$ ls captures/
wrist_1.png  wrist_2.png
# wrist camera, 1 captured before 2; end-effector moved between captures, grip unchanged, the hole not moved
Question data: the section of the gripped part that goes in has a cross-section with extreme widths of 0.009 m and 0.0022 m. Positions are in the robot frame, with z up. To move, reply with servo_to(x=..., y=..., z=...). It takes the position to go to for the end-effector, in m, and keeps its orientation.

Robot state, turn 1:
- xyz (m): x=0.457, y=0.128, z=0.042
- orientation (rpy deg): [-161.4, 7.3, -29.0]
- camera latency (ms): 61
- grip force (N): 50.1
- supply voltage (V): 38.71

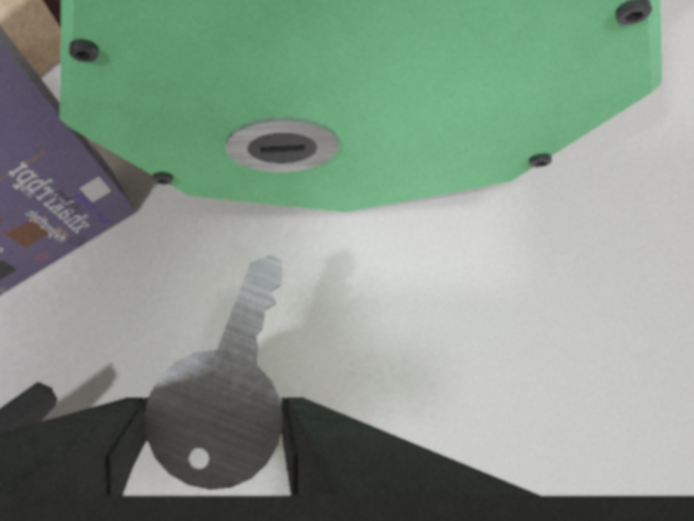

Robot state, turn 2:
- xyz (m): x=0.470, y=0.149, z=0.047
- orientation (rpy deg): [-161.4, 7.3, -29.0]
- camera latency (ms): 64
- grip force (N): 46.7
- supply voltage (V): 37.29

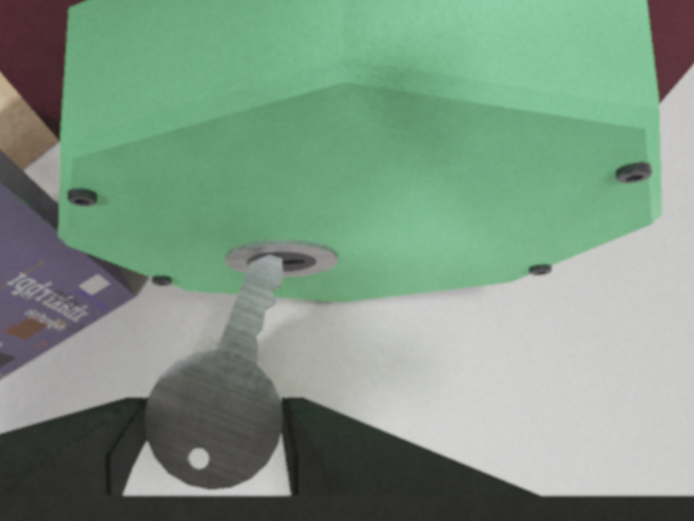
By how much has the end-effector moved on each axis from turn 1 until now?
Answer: x=0.013, y=0.021, z=0.005
